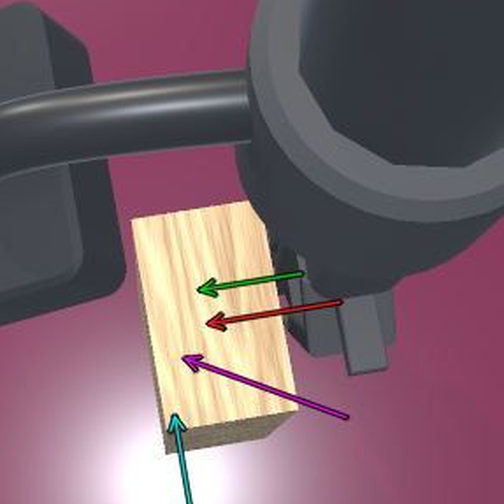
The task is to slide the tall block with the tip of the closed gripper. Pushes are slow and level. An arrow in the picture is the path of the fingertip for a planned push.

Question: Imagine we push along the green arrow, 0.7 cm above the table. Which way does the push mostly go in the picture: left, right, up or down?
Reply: left

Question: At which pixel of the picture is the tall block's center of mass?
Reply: (206, 342)

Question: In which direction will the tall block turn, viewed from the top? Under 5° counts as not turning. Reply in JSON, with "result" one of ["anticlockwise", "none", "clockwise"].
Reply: {"result": "anticlockwise"}
